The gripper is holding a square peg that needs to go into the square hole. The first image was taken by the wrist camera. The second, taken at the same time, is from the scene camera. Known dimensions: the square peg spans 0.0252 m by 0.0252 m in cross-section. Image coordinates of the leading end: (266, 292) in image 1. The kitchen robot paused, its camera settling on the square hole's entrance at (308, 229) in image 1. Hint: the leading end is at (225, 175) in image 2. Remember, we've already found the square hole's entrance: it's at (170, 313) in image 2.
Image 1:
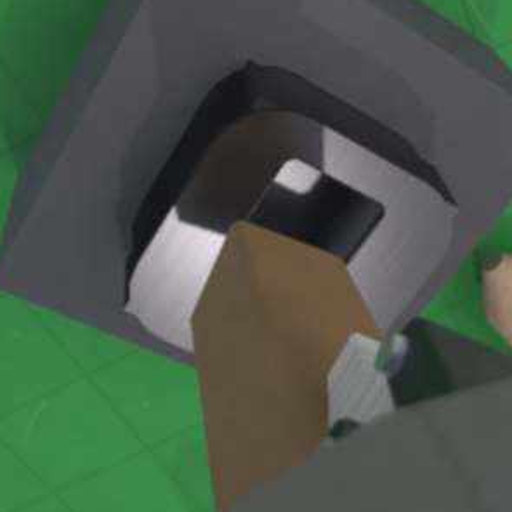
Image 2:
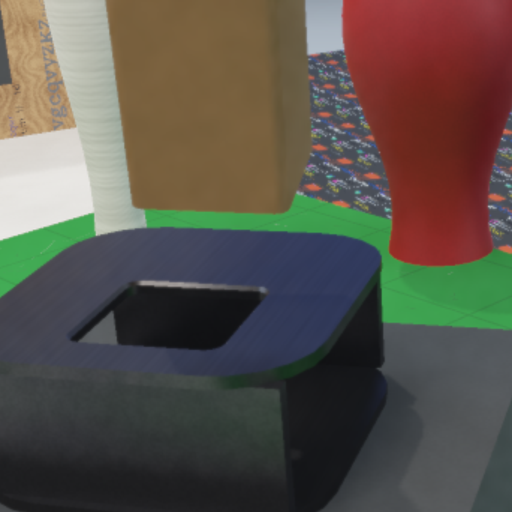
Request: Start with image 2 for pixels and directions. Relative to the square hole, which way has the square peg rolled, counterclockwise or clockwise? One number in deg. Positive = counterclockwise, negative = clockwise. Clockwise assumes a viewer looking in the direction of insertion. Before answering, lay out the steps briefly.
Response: Across its leading end, its midline runs from (149, 173) to (301, 178)
Matched to the square hole, that would run from (152, 169) to (299, 182)
So it's rolled about 7° counterclockwise
Answer: 7
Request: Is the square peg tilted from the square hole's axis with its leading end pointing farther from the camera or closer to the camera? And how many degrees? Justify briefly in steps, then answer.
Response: Leading end at (225, 175)
20 mm back along its center line: (214, 57)
If it were straight, that would be at (213, 51)
The difference has a component of 4.3 px closer to the camera
At about 1.3 px/mm, that's 4.3 / 1.3 = 3.3 mm
Its rear end leans asin(3.3 / 20) = 9° that way, so its leading end points farther from the camera
Answer: 9° farther
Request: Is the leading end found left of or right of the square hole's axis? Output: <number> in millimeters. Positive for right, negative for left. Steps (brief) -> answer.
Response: Leading end at (225, 175), square hole at (170, 313)
Gap along the axis ≈ 21.2 mm
Pushed straight in, it lands at (236, 297)
Its miss has a component of 67.0 px right
Scale that way ≈ 6.02 px/mm
Offset = 67.0 / 6.02 = 11.1 mm
Answer: 11.1
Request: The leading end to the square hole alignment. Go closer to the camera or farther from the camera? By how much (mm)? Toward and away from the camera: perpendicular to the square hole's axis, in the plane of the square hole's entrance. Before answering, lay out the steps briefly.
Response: Image 2: leading end at (225, 175), square hole at (170, 313)
Image 1: leading end at (266, 292), square hole at (308, 229)
Let g be the gap along the axis, d the offset away from image 2's camera, and s the offset to the right in image 2
s ≈ 11.1 mm
In image 2 it looks 21.1 mm out along the axis: 0.93 g + 0.37 d - 0.01 s = 21.1
In image 1 it looks 10.2 mm out along the axis: 0.51 g + 0.78 d - 0.35 s = 10.2
Solving: g = 21.1 mm, d = 4.3 mm
Answer: 4.3 mm closer
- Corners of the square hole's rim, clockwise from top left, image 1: (290, 157), (387, 208), (323, 293), (229, 249)
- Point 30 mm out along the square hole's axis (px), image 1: (329, 303)
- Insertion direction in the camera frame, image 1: [-0.15, -0.56, 0.81]
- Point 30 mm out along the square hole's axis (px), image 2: (150, 134)
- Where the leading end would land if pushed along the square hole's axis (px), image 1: (256, 240)
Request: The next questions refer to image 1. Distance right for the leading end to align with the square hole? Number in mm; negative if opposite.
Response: 11.9
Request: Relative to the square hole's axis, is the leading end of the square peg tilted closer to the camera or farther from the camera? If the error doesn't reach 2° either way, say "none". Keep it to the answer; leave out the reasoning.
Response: Farther
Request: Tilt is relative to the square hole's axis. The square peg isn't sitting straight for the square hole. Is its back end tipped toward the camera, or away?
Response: Toward
